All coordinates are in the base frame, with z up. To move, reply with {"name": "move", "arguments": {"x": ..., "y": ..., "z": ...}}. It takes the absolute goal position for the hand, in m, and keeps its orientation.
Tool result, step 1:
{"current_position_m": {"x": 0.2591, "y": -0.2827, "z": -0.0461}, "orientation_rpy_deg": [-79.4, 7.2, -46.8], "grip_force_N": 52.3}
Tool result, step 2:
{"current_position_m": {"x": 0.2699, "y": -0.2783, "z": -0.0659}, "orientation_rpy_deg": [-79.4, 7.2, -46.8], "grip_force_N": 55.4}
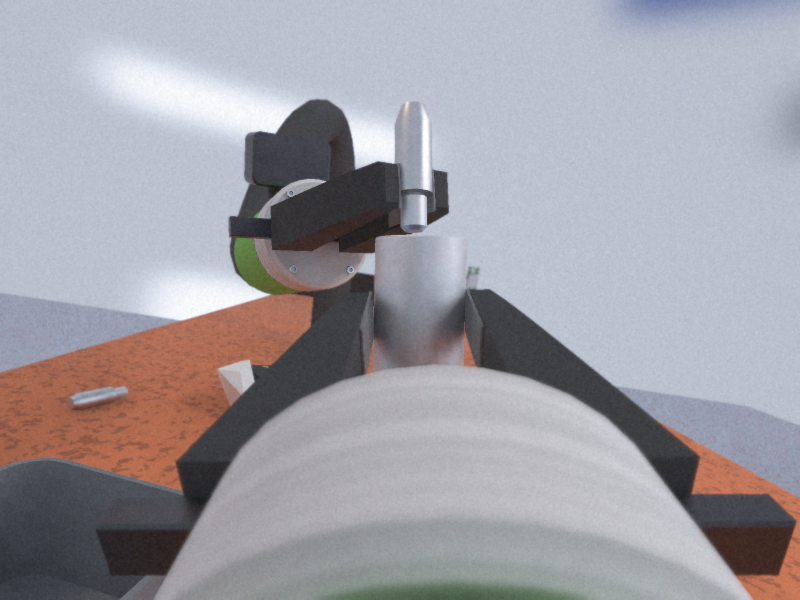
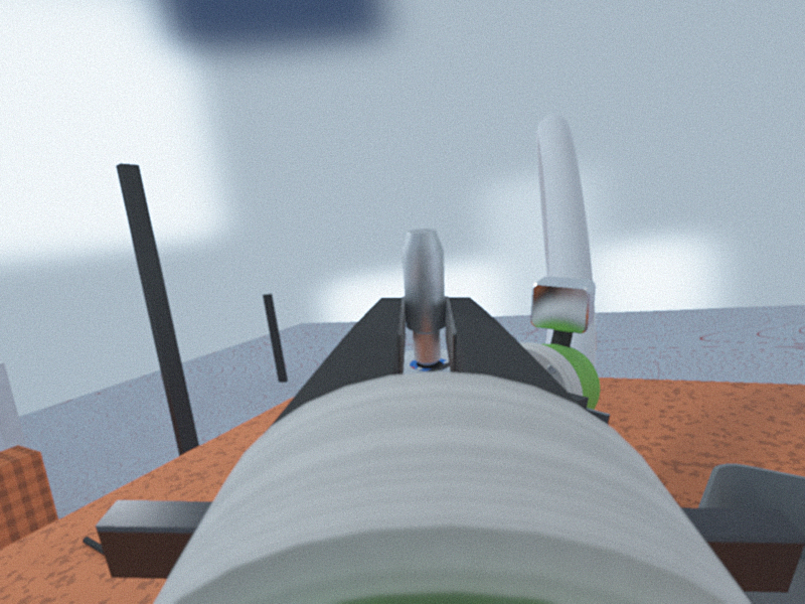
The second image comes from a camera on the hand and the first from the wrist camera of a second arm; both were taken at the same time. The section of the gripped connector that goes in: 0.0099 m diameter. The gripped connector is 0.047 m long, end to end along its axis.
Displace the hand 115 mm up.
{"name": "move", "arguments": {"x": 0.2699, "y": -0.2783, "z": 0.0491}}
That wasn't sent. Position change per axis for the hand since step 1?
{"x": 0.0108, "y": 0.0044, "z": -0.0198}
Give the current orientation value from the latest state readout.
[-79.4, 7.2, -46.8]
